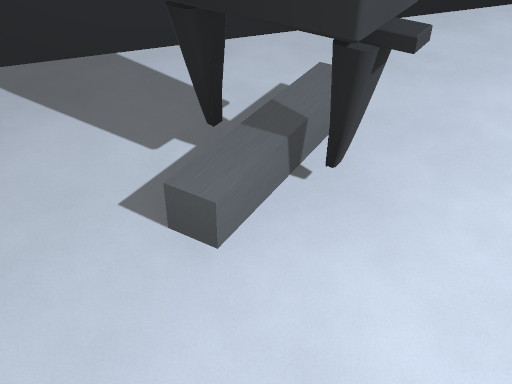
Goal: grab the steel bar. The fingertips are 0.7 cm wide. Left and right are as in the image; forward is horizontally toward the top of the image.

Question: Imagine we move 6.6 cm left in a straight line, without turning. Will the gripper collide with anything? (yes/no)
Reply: yes
